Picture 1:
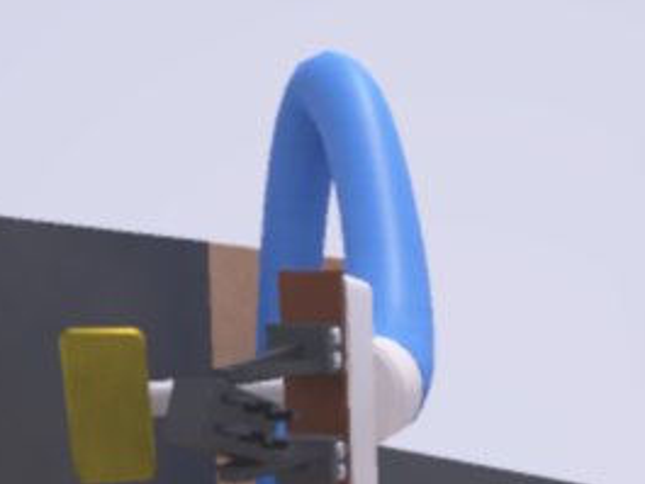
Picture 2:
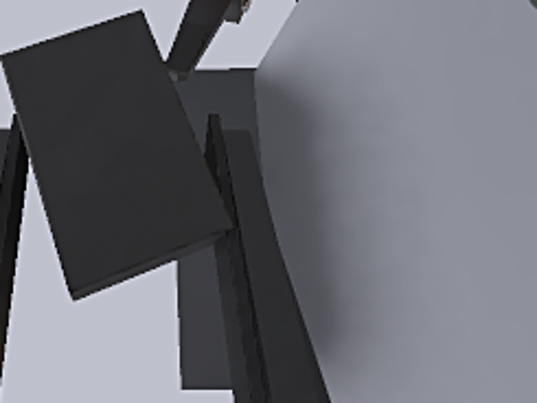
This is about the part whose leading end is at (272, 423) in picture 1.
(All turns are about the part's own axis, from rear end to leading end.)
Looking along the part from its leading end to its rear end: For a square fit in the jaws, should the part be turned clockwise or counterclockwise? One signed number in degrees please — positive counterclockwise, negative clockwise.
+20.1
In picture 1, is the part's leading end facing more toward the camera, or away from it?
Toward
